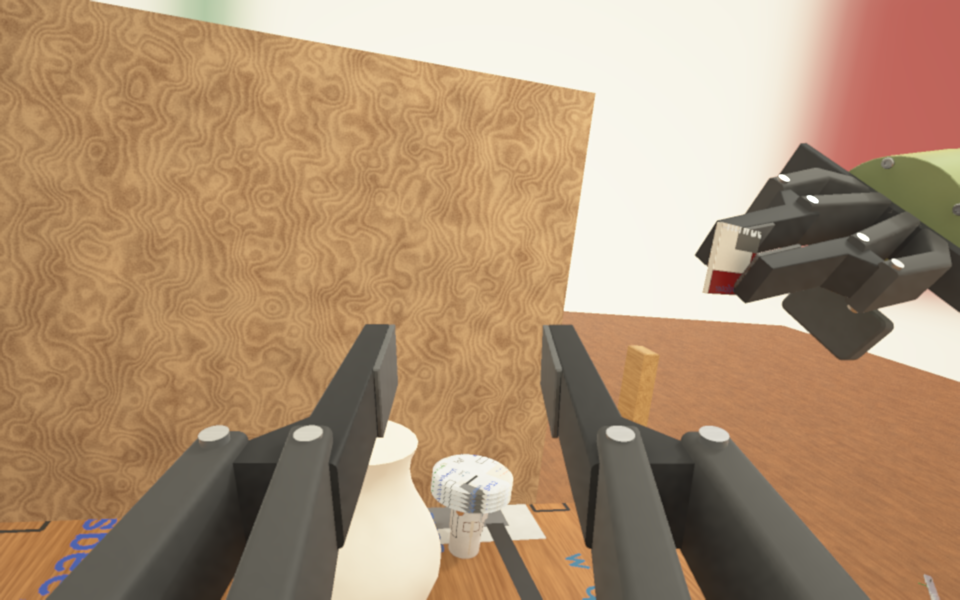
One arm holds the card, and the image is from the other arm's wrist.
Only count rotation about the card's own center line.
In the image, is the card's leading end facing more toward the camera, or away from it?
Toward

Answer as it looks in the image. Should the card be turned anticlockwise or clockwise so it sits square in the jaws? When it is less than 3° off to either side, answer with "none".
Clockwise
